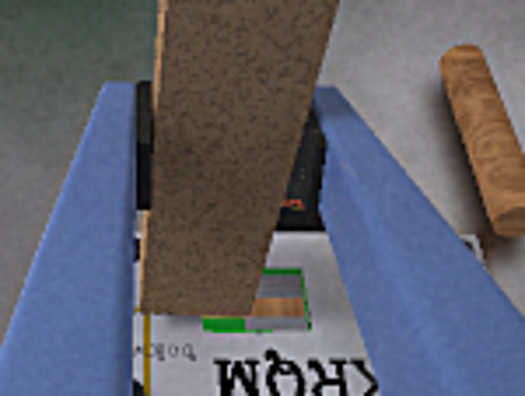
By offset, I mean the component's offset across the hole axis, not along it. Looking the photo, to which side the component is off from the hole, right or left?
Left

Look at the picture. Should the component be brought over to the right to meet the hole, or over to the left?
right

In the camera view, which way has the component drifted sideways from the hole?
To the left

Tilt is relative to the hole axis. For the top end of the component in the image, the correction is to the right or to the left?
left

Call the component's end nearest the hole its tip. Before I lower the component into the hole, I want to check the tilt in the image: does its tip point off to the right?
No
